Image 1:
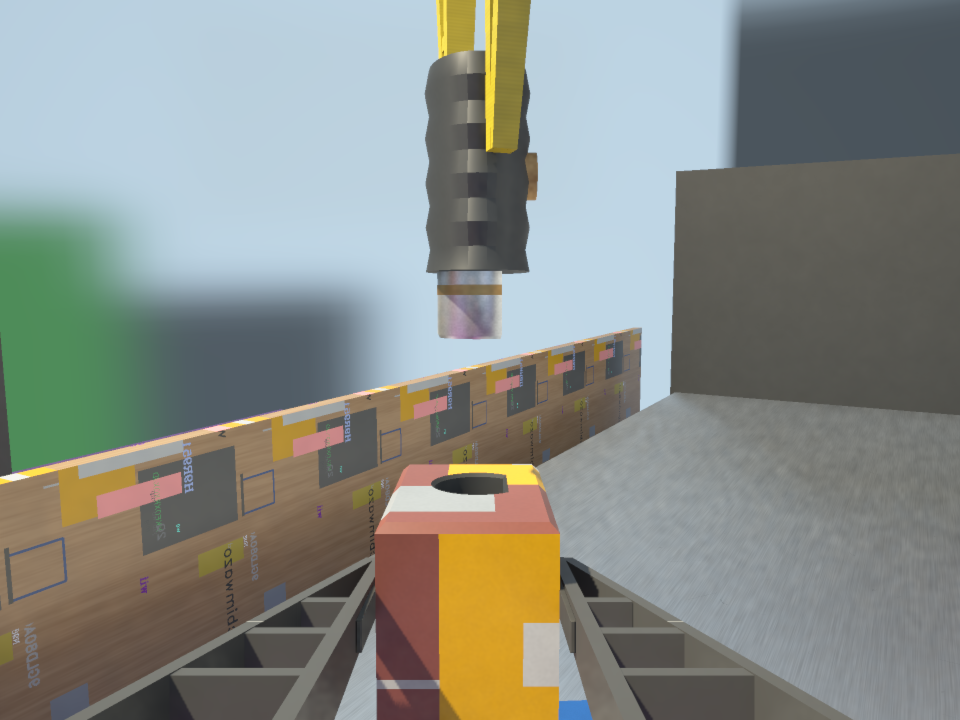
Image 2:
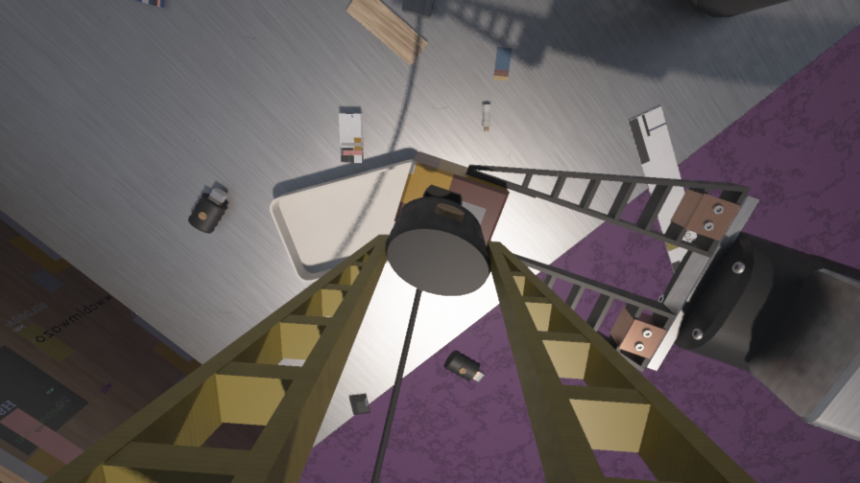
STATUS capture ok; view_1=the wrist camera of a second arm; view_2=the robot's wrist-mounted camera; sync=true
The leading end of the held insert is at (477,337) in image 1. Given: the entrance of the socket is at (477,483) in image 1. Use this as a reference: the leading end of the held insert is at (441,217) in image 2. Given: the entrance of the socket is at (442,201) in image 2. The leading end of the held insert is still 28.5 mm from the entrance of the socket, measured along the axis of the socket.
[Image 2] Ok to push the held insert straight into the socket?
Yes. It's lined up and straight, so guide it straight in.
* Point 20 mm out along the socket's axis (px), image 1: (477,381)
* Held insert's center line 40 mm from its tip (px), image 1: (477,124)
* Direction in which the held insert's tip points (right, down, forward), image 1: [0.00, 1.00, 0.08]
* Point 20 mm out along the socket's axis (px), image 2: (441,211)
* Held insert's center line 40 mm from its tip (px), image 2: (438,252)
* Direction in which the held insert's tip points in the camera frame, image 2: [0.04, -0.31, 0.95]
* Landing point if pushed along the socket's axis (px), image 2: (442,201)
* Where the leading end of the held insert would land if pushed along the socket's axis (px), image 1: (477,483)
